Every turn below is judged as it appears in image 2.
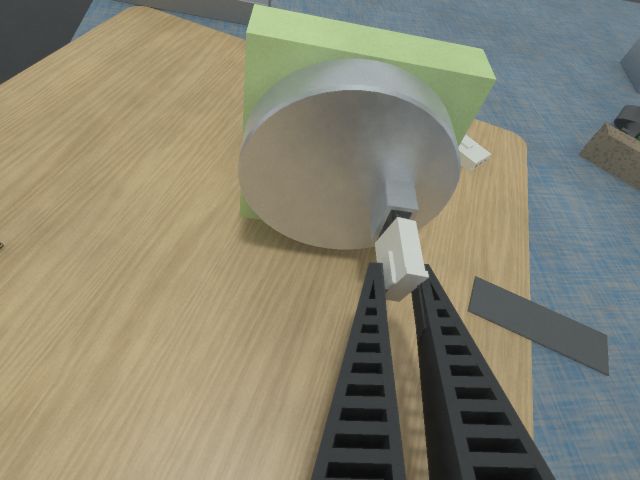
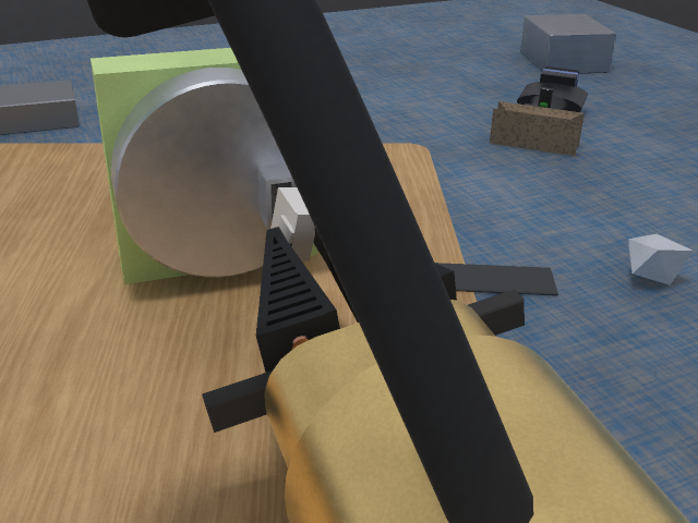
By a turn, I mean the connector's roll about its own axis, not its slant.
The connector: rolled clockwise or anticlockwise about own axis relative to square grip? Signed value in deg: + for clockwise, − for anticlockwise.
20
